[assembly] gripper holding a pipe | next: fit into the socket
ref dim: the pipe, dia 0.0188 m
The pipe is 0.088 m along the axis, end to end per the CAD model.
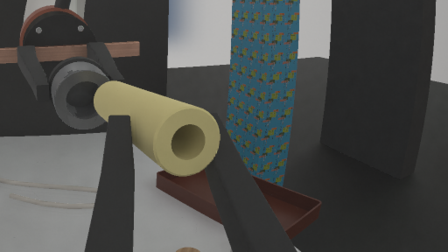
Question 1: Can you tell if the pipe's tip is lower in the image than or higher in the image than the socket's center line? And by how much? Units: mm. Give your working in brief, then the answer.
Tip at (113, 100), socket at (85, 100)
Gap along the axis ≈ 13.1 mm
Pushed straight in, it lands at (107, 93)
Its miss has a component of 6.3 px toward the top of the picture
Scale that way ≈ 1.91 px/mm
Offset = 6.3 / 1.91 = 3.3 mm
Answer: higher, 3.3 mm
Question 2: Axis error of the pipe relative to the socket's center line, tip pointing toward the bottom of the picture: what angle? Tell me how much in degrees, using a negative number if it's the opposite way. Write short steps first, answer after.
Tip at (113, 100)
50 mm back along its center line: (145, 118)
If it were straight, that would be at (145, 141)
The difference has a component of 22.2 px toward the top of the picture
At about 2.64 px/mm, that's 22.2 / 2.64 = 8.4 mm
Its rear end leans asin(8.4 / 50) = 10° that way, so its tip points toward the bottom of the picture
Answer: 10
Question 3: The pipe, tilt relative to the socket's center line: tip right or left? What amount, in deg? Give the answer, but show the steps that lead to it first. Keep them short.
Tip at (113, 100)
50 mm back along its center line: (145, 118)
If it were straight, that would be at (145, 141)
The difference has a component of 0.7 px left
At about 2.76 px/mm, that's 0.7 / 2.76 = 0.3 mm
Its rear end leans asin(0.3 / 50) = 0° that way
Answer: 0 degrees
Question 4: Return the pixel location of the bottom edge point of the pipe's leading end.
(114, 120)
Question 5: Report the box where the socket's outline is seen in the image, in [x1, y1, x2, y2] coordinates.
[66, 81, 105, 119]
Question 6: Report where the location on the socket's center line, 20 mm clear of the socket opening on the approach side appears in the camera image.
(92, 113)
